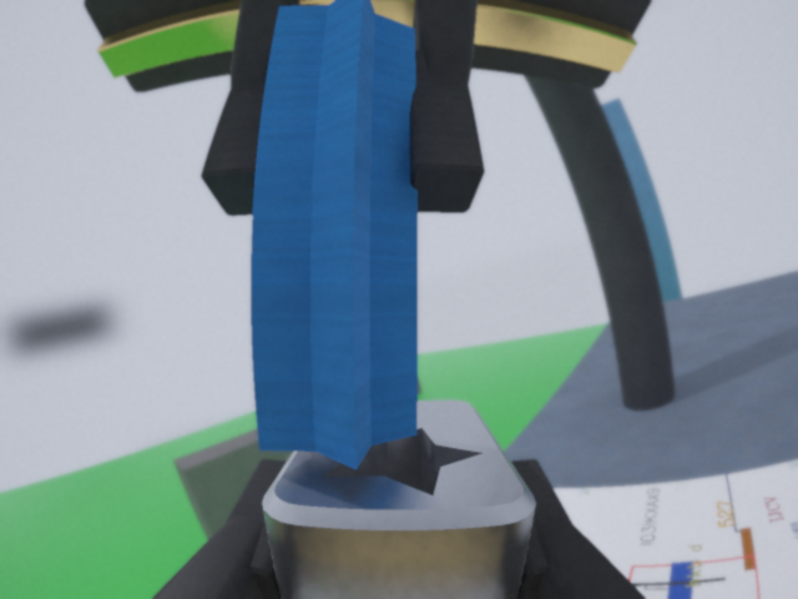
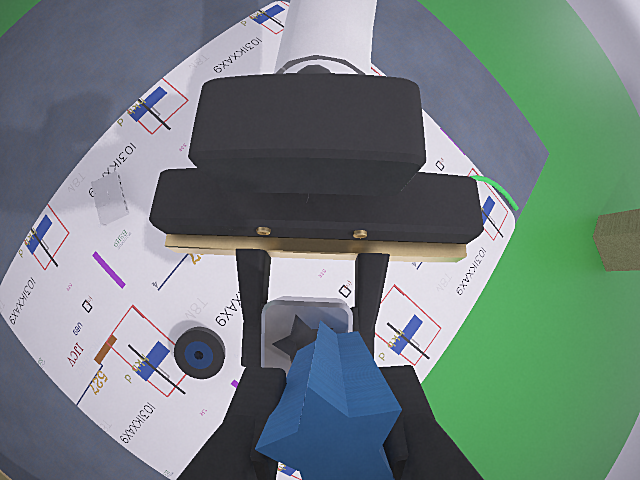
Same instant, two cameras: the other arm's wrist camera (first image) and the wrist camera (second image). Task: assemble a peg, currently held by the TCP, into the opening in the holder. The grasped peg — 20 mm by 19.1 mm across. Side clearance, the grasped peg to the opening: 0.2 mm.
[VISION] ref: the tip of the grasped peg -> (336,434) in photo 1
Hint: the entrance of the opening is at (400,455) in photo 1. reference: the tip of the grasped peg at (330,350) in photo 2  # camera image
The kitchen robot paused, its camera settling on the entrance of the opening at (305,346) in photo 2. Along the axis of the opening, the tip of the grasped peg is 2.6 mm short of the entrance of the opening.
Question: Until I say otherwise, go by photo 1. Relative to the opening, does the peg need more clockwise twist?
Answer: Yes.
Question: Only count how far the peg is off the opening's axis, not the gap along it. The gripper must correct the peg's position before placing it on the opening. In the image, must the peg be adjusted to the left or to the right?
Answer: To the right
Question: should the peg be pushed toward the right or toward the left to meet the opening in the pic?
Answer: toward the right
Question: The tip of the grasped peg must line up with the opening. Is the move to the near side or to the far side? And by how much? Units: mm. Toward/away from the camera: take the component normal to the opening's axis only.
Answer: Near side, 1.2 mm
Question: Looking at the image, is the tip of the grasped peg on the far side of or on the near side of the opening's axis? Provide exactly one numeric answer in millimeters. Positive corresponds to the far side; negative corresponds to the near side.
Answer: 1.2
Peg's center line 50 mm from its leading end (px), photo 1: (340,68)
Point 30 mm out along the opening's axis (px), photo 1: (400,219)
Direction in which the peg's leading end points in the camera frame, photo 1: [0.00, 1.00, 0.02]
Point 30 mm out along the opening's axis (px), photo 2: (295,375)
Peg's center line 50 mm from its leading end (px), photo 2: (333,426)
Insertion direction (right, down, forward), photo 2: [0.03, 0.12, 0.99]
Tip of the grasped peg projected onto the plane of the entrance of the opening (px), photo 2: (330,348)
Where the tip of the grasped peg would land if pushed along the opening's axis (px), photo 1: (336,452)
